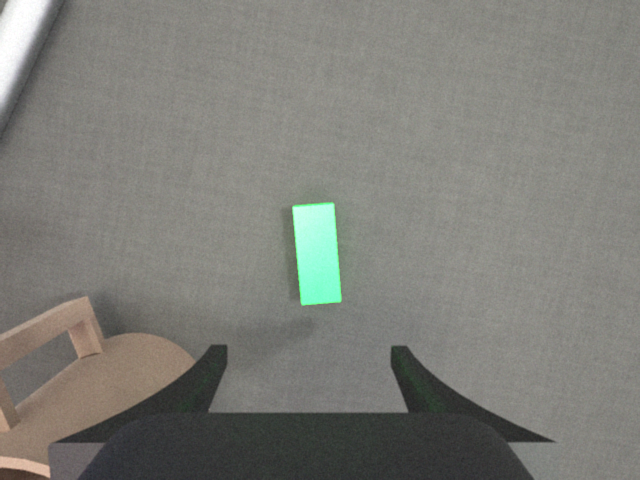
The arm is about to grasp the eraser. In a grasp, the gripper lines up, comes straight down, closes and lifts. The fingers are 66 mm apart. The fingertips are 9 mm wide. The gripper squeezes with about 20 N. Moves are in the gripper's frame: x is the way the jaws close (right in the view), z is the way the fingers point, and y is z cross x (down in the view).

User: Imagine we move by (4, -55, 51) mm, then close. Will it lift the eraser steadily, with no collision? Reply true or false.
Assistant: true

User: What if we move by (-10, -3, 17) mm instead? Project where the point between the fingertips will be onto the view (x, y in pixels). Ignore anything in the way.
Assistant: (287, 332)

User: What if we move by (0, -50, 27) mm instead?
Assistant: (310, 225)

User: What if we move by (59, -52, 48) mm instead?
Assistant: (428, 217)

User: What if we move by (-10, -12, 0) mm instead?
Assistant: (284, 327)
